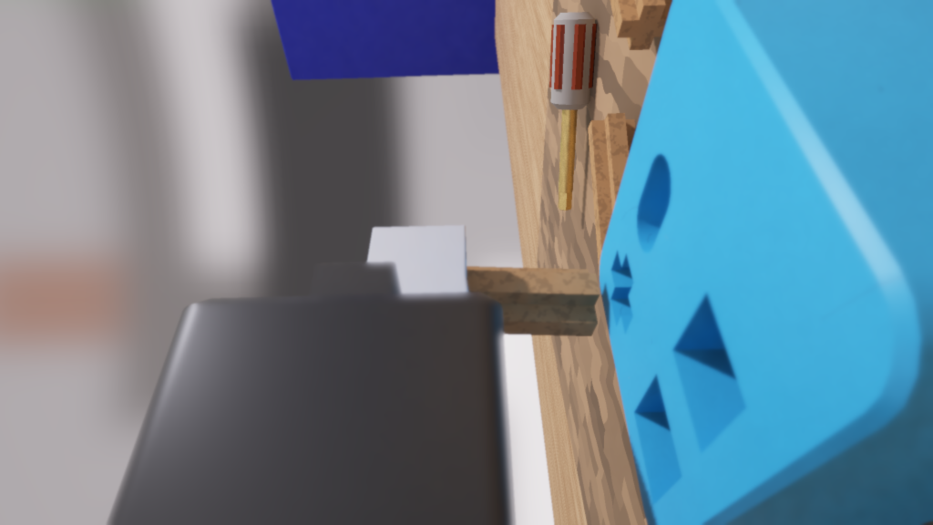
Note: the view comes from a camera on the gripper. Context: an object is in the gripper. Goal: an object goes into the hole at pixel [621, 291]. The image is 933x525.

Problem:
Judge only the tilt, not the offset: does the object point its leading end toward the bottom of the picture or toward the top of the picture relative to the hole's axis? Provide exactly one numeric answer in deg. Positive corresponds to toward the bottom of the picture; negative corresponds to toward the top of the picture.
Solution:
3

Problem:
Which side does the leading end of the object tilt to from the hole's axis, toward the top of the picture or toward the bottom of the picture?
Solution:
down

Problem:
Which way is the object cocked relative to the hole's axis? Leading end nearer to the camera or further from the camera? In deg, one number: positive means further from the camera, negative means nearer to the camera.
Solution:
4

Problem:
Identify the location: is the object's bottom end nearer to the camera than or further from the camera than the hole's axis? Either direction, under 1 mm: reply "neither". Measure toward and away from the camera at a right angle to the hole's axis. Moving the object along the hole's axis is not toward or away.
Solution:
further

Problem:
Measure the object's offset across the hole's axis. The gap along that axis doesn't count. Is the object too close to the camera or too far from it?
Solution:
Too far

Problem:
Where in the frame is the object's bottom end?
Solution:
(589, 302)

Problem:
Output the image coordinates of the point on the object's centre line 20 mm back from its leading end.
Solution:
(510, 300)

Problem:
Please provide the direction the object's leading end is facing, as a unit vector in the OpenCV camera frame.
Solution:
[1.00, 0.03, 0.06]

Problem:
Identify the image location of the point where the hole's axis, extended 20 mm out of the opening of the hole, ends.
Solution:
(529, 293)

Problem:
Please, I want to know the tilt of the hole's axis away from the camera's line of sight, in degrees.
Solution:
75°

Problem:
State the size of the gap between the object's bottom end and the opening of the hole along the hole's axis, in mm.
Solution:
3.1 mm

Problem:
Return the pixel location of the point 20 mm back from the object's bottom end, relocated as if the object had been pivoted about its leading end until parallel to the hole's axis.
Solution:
(510, 304)

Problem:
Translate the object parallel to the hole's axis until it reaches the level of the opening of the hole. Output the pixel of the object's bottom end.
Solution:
(602, 301)
